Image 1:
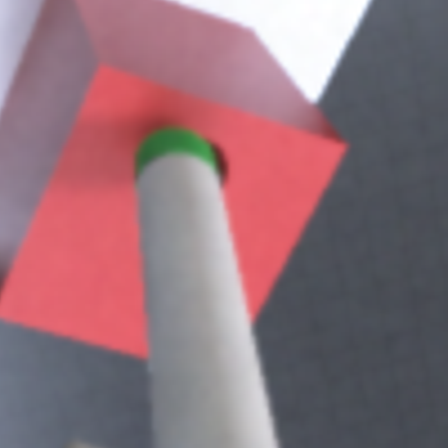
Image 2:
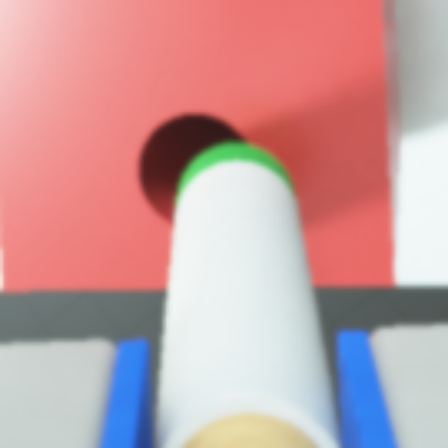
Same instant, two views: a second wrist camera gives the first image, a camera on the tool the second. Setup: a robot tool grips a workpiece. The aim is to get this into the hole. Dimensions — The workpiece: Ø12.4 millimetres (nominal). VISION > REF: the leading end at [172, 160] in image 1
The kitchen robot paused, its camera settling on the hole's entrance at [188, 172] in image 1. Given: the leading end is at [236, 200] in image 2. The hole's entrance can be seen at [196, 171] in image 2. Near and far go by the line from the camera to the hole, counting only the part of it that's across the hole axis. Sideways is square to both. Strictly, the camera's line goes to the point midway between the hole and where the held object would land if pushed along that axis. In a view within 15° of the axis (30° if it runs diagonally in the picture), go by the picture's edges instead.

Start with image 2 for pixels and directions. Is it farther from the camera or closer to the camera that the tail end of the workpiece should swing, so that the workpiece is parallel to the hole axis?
farther
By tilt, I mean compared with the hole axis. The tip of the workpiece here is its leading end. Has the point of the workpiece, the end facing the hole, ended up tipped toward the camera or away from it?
Away from it
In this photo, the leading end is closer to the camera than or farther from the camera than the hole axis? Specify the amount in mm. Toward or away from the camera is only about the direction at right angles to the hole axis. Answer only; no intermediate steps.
0.3 mm farther
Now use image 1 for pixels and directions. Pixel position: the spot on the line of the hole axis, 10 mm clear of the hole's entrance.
[203, 203]
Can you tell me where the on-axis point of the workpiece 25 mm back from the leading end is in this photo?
[185, 246]
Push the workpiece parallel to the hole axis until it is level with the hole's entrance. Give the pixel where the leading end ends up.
[169, 152]
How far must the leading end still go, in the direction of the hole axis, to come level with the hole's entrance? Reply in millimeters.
2.7 mm
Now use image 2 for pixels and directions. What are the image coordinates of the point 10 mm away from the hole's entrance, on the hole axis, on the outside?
[184, 200]
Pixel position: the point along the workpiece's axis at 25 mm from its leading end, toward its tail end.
[239, 266]
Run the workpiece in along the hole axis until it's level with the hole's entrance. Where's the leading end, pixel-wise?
[239, 192]
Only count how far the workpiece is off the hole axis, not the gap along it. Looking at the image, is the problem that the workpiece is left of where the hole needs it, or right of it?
It's right of it.
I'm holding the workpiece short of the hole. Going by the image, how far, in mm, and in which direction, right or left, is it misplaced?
5.1 mm, right
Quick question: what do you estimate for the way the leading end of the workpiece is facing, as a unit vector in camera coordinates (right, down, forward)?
[0.01, 0.01, 1.00]
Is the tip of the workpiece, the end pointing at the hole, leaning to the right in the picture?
No
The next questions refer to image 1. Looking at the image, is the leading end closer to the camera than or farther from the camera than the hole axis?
closer
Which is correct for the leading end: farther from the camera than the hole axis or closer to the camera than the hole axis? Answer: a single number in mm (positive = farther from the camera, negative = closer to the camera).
-4.9
